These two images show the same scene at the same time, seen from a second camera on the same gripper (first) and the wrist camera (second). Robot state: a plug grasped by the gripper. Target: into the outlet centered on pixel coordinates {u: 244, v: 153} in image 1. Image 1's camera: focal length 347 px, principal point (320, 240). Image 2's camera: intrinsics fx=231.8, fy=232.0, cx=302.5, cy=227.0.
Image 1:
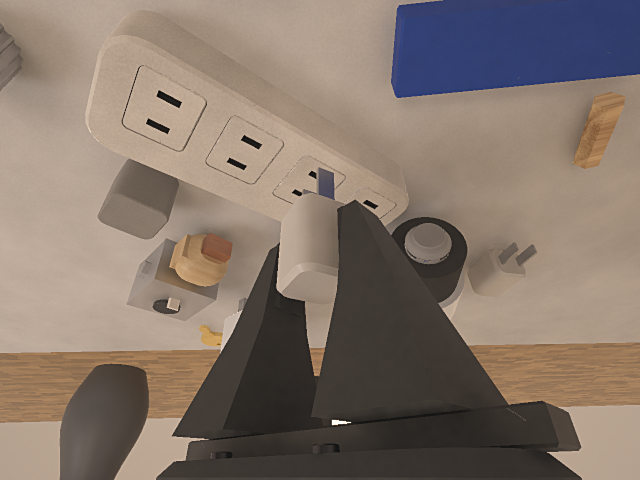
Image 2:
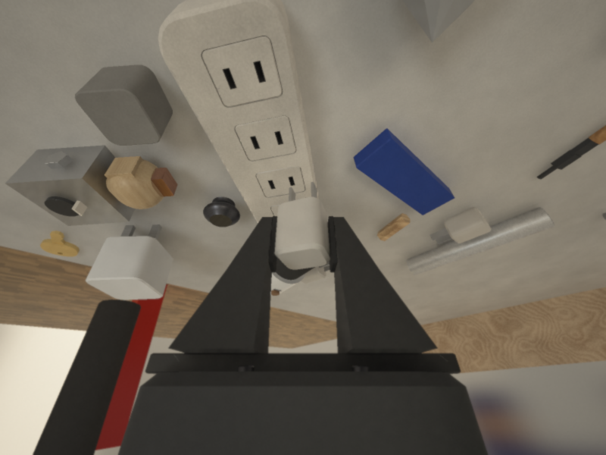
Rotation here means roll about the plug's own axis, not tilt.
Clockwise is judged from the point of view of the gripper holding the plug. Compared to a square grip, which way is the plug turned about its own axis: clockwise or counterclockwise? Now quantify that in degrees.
counterclockwise, 19 degrees

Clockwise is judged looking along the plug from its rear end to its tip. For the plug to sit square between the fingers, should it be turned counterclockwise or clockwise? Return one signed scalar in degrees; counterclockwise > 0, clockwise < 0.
-19

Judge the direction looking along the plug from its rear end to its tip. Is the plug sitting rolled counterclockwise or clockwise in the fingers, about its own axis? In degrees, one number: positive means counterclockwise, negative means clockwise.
19

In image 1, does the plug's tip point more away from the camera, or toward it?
away
